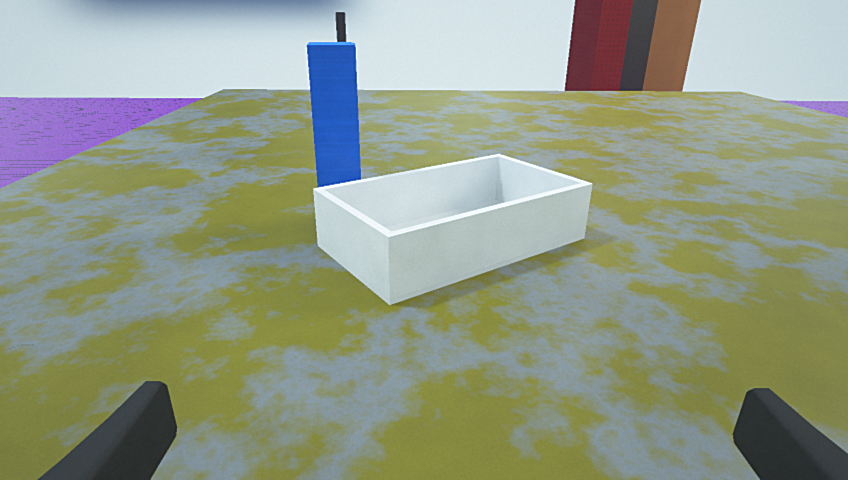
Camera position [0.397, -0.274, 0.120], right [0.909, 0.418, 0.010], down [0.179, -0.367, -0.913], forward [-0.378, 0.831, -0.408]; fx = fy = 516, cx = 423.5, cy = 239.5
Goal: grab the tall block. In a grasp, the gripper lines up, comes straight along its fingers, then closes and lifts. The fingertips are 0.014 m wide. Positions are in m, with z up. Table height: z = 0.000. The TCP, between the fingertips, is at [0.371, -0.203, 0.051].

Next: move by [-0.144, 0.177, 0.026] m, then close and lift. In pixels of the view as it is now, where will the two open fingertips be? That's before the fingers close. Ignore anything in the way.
[238, 90] and [428, 92]

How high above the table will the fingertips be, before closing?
0.077 m

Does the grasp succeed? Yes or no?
Yes

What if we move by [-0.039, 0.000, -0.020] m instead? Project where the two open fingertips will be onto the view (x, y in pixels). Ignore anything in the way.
[66, 422] and [525, 427]
